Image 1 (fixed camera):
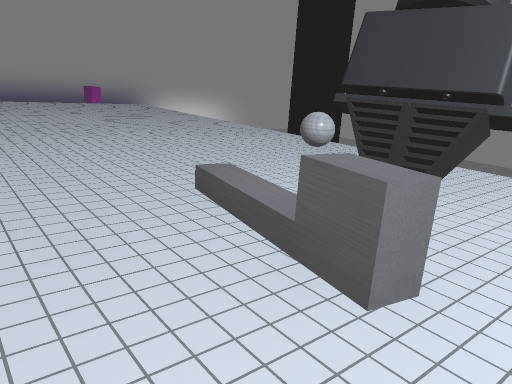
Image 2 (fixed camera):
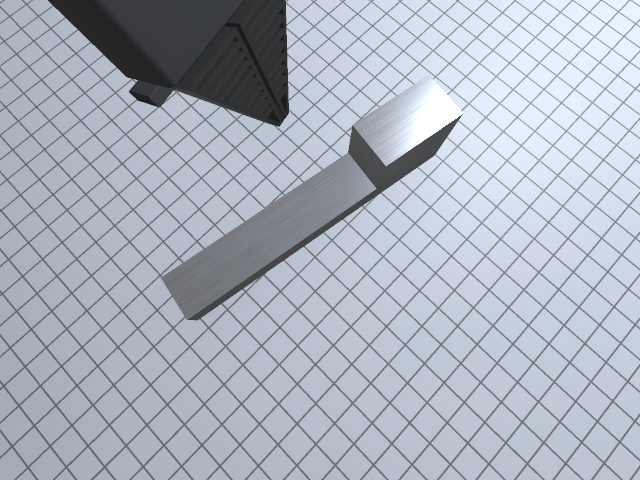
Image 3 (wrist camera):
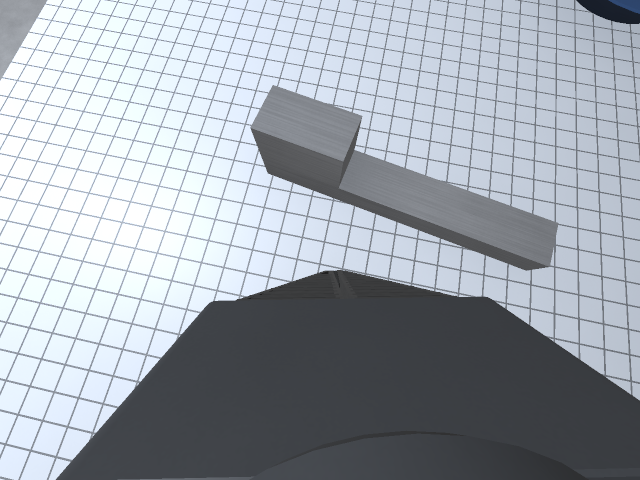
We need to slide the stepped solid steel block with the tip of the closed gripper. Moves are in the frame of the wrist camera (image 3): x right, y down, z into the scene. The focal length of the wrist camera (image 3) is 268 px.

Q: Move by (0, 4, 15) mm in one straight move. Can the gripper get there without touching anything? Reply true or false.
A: false

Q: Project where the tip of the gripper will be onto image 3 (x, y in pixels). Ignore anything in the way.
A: (333, 280)

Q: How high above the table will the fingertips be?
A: -11 mm

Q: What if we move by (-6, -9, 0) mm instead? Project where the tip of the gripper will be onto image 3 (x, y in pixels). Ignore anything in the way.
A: (324, 263)
